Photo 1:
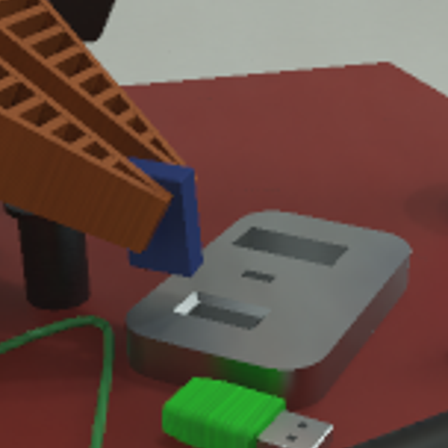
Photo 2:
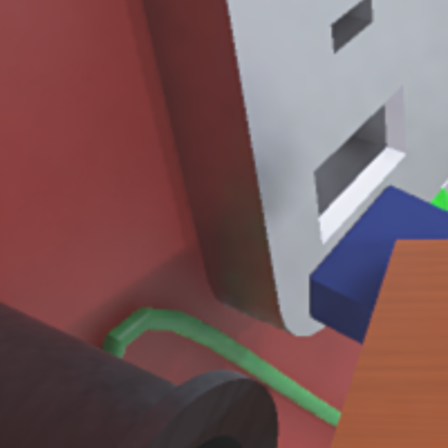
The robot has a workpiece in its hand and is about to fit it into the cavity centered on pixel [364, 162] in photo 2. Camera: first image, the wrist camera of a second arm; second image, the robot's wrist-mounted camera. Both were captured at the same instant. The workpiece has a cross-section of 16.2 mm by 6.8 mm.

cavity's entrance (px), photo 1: (222, 310)
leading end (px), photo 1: (166, 265)
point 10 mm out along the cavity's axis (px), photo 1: (222, 272)
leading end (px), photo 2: (347, 247)
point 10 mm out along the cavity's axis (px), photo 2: (433, 184)
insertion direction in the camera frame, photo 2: [-0.89, -0.27, 0.37]
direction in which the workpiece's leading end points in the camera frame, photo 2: [-0.88, -0.39, 0.28]
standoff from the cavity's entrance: 7.6 mm
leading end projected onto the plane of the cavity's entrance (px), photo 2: (291, 226)
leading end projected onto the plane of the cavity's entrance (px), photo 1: (167, 294)
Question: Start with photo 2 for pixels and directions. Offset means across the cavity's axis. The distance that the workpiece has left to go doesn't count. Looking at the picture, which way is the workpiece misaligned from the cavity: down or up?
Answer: Down
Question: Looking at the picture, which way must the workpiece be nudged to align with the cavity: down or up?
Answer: Up
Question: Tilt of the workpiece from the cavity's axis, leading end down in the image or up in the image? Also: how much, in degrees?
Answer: 6.0° up
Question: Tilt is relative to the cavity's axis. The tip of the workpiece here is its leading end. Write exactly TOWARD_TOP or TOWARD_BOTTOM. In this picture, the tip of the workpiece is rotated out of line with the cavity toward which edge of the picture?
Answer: TOWARD_TOP
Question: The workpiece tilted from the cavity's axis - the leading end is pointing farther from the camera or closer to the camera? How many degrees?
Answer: 6.1° closer
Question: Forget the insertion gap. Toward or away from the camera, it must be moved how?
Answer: Away from the camera
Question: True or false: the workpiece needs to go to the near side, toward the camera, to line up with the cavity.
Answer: False
